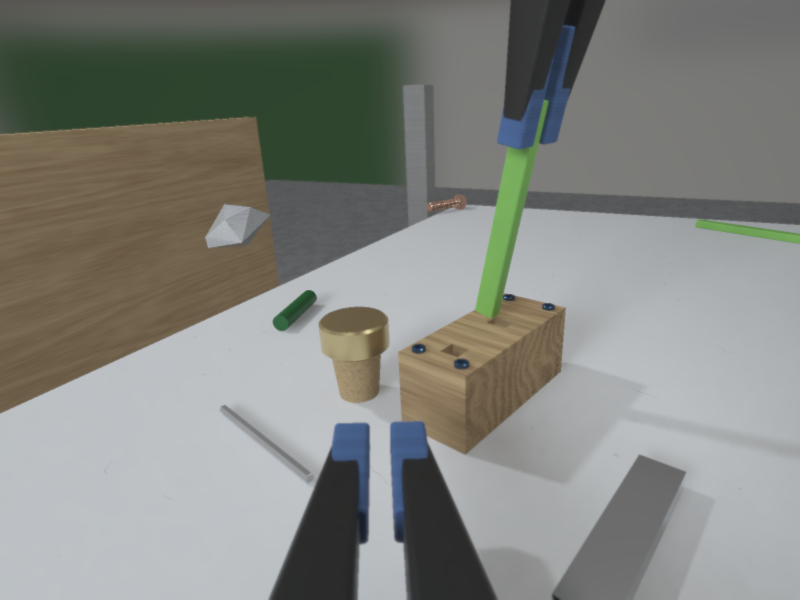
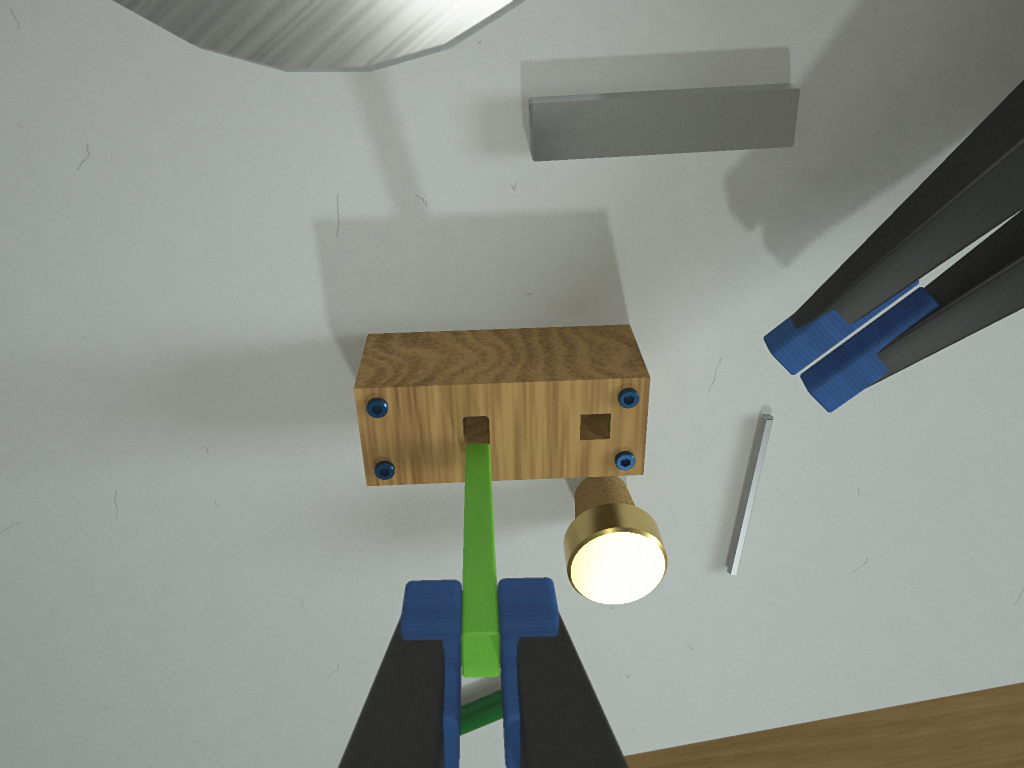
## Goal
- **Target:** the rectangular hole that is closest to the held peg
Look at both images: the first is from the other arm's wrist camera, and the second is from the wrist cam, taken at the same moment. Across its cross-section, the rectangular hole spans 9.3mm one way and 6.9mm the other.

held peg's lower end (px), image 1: (486,312)
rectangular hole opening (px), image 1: (500,322)
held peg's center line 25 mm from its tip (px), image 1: (498,258)
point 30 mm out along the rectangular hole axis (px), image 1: (502,252)
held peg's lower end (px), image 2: (477,458)
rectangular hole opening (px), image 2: (476,431)
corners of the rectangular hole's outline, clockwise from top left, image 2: (462,417), (488,416), (489,445), (463,446)
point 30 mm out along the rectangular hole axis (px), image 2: (476,501)
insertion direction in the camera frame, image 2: [-0.04, -0.49, 0.87]
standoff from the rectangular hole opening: 2.9 mm
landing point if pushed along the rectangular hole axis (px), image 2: (477,452)
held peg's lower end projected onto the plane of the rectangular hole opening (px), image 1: (486,318)
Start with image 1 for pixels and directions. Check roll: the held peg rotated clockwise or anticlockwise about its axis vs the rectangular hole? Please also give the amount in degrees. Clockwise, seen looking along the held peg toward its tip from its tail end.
2 degrees clockwise
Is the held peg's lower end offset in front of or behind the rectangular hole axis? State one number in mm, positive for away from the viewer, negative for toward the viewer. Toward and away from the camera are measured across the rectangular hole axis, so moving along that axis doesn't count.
3.2
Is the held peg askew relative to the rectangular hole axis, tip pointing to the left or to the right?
left
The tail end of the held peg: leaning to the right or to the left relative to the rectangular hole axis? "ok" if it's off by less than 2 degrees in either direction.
right
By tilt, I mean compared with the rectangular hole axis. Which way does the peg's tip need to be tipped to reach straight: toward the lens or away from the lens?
Toward the lens, by 7°.
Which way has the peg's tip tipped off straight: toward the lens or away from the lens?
Away from the lens, by 7°.
